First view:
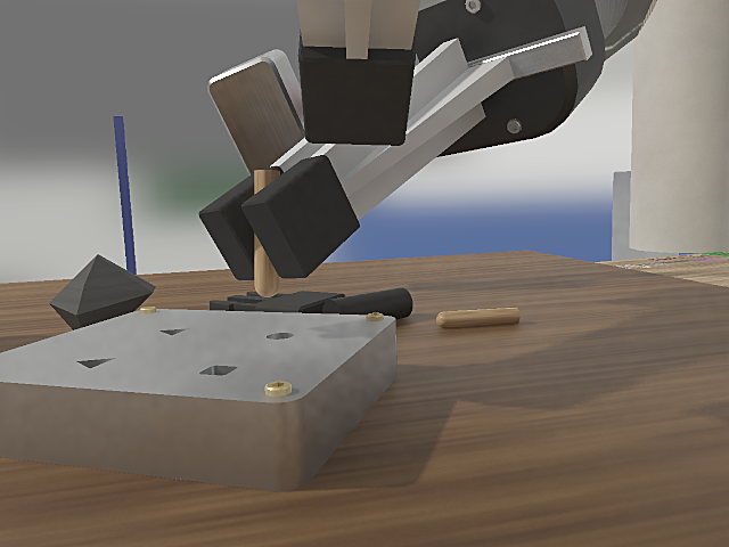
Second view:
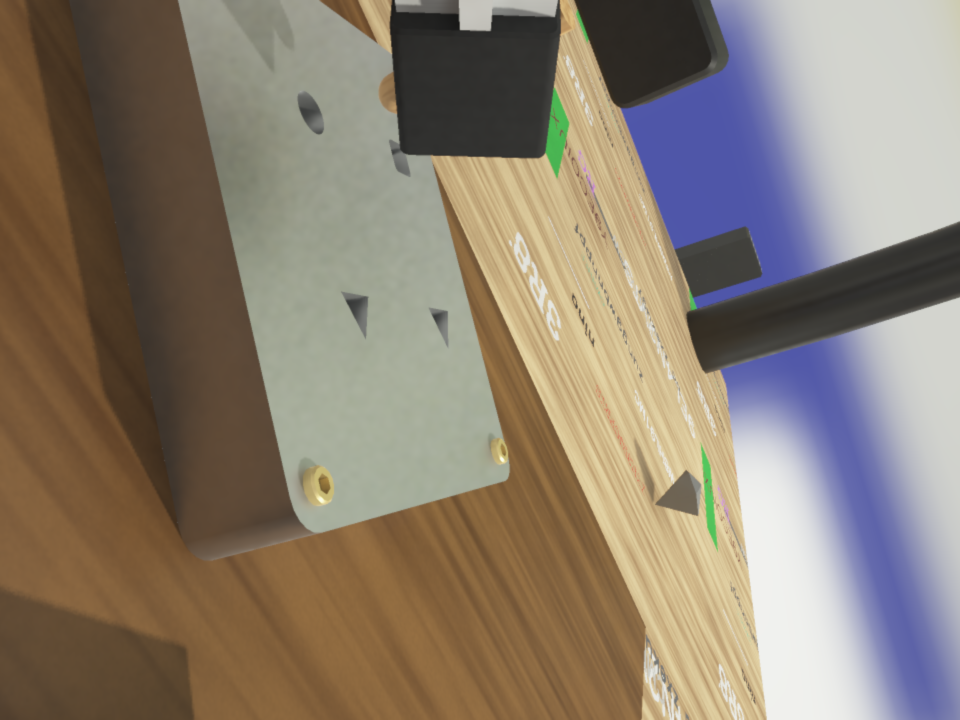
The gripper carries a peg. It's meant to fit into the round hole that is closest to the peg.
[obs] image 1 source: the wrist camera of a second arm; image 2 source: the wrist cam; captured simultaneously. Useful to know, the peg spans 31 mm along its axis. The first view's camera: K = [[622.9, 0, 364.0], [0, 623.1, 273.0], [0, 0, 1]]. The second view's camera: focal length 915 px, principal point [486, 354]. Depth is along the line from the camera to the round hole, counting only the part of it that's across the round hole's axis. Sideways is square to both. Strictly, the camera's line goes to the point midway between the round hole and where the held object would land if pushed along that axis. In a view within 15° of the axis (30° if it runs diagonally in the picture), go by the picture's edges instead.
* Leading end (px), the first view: [267, 297]
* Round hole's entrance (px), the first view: [280, 336]
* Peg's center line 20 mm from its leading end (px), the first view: [267, 215]
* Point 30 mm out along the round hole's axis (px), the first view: [273, 216]
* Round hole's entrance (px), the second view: [311, 112]
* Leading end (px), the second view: [382, 101]
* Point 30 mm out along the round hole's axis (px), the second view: [490, 33]
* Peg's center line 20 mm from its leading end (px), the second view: [498, 42]
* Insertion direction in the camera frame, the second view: [-0.90, 0.28, 0.34]
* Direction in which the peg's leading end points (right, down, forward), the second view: [-0.86, 0.30, 0.42]
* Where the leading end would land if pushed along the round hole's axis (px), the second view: [324, 126]
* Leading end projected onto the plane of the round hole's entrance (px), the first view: [269, 338]
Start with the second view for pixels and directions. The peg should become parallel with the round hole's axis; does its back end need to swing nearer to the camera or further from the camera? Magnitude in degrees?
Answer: 4 deg further
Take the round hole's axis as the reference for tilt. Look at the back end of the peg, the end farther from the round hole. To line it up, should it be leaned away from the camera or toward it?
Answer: Away
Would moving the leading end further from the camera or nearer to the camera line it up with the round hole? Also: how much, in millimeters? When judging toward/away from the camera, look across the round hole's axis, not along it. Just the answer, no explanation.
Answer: 2 mm nearer
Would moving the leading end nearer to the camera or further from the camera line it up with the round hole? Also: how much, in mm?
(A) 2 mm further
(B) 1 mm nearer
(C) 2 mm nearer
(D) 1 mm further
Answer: C
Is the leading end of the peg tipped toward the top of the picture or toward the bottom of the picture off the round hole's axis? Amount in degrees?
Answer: 3 deg down
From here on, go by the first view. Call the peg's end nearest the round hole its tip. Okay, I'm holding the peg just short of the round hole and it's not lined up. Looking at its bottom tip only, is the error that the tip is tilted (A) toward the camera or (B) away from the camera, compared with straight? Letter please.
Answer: A
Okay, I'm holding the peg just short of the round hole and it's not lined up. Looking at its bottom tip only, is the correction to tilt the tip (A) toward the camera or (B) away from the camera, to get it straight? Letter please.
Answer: B
